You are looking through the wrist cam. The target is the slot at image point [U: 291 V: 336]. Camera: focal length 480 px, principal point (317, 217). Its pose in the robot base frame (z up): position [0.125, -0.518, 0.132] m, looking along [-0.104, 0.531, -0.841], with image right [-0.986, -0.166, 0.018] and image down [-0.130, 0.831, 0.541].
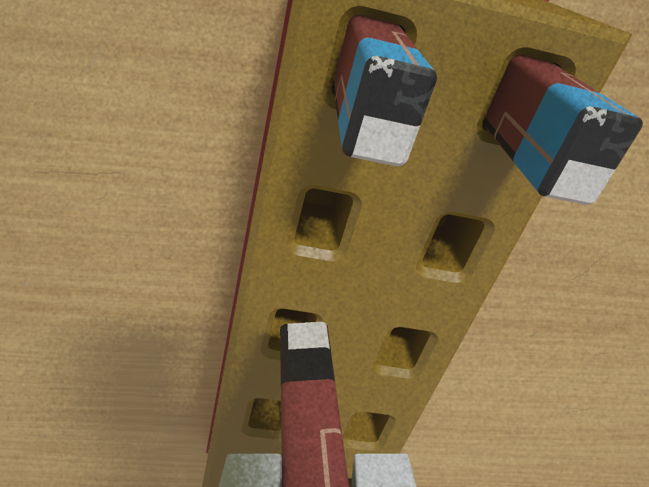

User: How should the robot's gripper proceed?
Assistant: Swing the grasped block's back end 3.3° to the left and 2.2° away from the viewer, pivoting on its tip. Twist it 13.2° clockwise, as seen from its back end. Shift the grasped block 3 mm to the left and 15 mm away from the viewer. Then guide it straight in.
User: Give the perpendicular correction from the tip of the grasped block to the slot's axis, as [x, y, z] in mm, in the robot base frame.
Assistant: [1.2, 14.8, 0.0]
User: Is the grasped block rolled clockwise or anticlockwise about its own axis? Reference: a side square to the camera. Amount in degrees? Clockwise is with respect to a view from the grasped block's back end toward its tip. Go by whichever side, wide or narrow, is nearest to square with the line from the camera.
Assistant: Clockwise, 1.9°
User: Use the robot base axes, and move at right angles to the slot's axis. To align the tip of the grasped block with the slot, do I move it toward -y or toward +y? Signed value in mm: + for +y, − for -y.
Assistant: 15
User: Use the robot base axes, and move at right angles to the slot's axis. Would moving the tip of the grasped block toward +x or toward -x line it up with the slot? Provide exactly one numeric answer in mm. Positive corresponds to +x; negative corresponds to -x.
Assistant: 1
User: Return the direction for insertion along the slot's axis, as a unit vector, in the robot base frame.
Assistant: [0.00, 0.00, -1.00]
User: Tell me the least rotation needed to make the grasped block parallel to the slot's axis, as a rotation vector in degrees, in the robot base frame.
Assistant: [-3, 3, 0]
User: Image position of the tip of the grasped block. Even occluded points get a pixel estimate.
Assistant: (304, 345)
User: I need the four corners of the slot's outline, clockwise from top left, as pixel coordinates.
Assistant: (276, 312), (318, 318), (305, 359), (266, 353)
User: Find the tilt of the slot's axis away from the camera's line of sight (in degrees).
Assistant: 46.7°
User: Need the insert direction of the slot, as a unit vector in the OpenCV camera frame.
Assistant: [-0.02, -0.54, 0.84]
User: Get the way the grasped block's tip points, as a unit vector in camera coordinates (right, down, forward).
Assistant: [-0.08, -0.51, 0.86]
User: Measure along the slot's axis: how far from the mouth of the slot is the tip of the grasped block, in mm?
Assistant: 16 mm
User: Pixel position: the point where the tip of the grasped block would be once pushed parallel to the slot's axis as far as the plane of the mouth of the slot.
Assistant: (304, 295)
